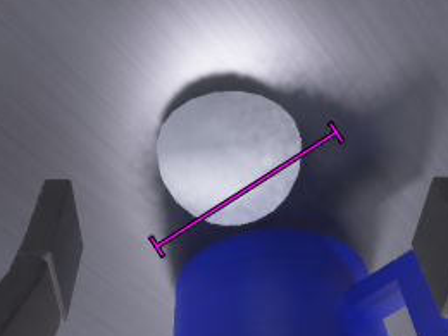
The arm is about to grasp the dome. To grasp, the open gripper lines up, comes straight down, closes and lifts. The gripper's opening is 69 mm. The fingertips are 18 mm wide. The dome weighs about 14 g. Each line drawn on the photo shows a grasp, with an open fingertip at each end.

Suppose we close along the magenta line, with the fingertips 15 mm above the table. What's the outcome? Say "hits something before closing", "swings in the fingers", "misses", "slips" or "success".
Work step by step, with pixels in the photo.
Open fingertips: (156, 246) and (336, 132)
Way in: clear.
The fingers overlap it by 8 mm from their tips.
They meet a corner or a slope.
That's too steep for friction to hold.
Answer: slips
